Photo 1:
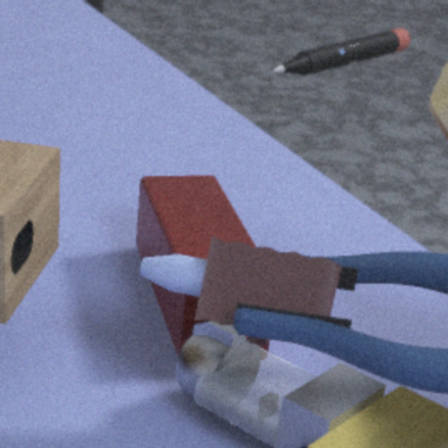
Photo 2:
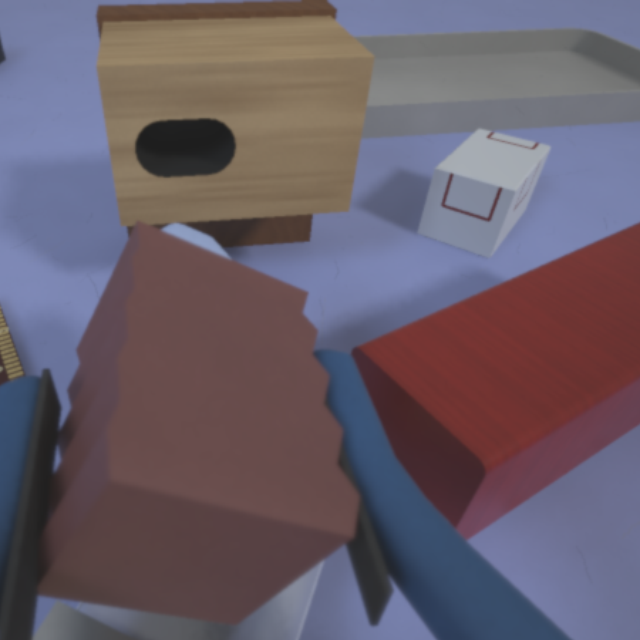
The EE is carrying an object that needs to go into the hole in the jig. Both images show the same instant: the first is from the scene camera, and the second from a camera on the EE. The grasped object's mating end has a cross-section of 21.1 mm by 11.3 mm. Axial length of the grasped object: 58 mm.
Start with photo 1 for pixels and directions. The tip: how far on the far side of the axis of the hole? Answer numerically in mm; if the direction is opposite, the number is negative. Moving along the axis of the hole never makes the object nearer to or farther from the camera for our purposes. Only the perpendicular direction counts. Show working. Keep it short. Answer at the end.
Photo 1: tip at [144, 267], hole at [22, 246]
Photo 2: tip at [189, 242], hole at [186, 148]
Let g be the gap along the axis, d the offset away from photo 1's camera, and s the offset downward in photo 1
s ≈ 0.4 mm
In photo 1 it looks 38.6 mm out along the axis: 0.96 g + 0.28 d = 38.6
In photo 2 it looks -2.2 mm across the axis (right is positive): 0.83 d - 0.55 s = -2.2
Solving: g = 40.9 mm, d = -2.4 mm
So: -2.4

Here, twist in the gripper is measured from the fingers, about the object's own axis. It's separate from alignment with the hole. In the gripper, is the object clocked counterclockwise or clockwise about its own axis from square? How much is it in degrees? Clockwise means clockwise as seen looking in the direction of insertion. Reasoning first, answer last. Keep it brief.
Across its tip, its midline runs from [142, 275] to [146, 258]
Square in the fingers, that would run from [144, 274] to [145, 259]
So it's rolled about 28° clockwise
So: 28 degrees clockwise

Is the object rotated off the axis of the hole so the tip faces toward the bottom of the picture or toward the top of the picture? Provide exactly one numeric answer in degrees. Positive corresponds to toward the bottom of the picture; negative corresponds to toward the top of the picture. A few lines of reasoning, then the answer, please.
Tip at [144, 267]
50 mm back along its center line: [302, 298]
If it were straight, that would be at [304, 291]
The difference has a component of 6.7 px toward the bottom of the picture
At about 3.33 px/mm, that's 6.7 / 3.33 = 2.0 mm
Its rear end leans asin(2.0 / 50) = 2° that way, so its tip points toward the top of the picture
So: -2

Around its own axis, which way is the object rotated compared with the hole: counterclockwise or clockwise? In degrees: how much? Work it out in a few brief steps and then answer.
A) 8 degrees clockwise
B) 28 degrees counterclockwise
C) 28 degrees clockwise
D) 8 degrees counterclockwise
Across its tip, its midline runs from [142, 275] to [146, 258]
Matched to the hole, that would run from [144, 274] to [145, 259]
So it's rolled about 28° clockwise
So: C

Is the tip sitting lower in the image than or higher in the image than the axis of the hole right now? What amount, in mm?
0.4 mm lower

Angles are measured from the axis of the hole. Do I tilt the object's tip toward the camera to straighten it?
Yes.

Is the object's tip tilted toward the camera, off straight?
No.
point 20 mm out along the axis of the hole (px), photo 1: [82, 256]
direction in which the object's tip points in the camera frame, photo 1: [-0.94, -0.22, 0.25]
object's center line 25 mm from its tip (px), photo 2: [188, 338]
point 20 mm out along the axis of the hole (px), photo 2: [192, 189]
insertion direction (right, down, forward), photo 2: [-0.13, -0.67, 0.73]
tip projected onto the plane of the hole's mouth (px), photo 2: [176, 146]
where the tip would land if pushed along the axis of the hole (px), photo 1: [20, 248]
